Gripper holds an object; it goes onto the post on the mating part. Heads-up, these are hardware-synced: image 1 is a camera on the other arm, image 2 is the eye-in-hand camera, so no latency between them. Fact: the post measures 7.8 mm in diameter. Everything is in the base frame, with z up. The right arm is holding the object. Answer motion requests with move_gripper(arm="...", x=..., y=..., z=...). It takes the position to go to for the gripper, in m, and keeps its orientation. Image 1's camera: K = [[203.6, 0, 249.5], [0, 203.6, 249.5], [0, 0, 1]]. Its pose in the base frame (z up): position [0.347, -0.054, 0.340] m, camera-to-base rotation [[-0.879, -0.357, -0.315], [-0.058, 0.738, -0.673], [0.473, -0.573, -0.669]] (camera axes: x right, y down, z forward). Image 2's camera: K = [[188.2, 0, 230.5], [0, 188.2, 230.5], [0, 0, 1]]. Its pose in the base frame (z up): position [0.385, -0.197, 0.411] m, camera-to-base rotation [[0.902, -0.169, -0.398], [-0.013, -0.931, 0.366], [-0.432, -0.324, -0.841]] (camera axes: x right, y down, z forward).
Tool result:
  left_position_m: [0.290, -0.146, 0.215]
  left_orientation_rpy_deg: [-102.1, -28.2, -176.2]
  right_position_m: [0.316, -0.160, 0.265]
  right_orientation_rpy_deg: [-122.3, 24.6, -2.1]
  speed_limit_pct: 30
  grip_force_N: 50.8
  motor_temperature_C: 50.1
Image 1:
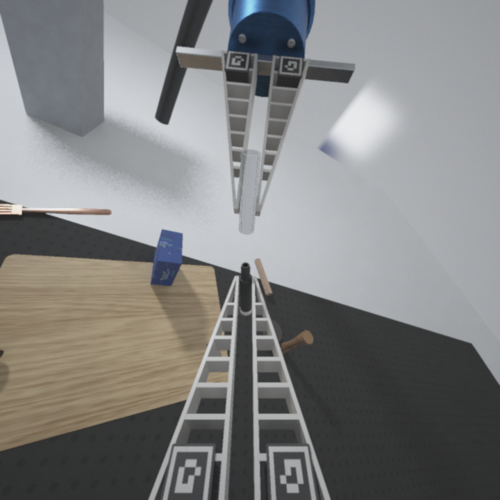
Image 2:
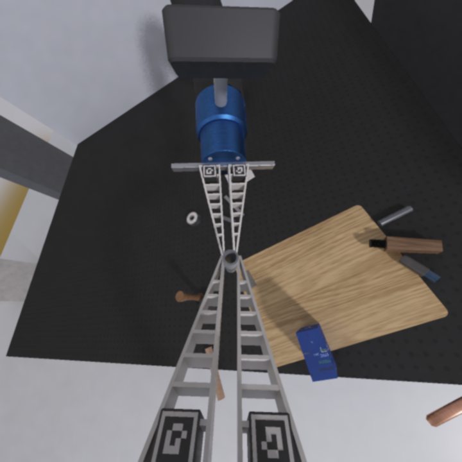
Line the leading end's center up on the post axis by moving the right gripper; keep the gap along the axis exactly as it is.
move_gripper(arm="right", x=0.317, y=-0.148, z=0.266)
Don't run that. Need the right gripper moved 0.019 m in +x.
move_gripper(arm="right", x=0.335, y=-0.160, z=0.265)
